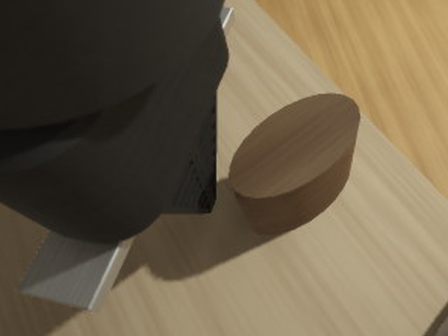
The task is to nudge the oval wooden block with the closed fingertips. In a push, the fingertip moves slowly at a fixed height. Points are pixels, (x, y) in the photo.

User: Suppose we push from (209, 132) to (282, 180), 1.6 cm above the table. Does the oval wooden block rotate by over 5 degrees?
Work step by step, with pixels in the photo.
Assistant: In the photo, it goes mostly right.
The center of mass is at (298, 167). Projected to the push's height, it's at (299, 173).
The push's line passes below the center of mass.
Pushing right, below the center of mass, turns it counterclockwise.
Answer: Yes.
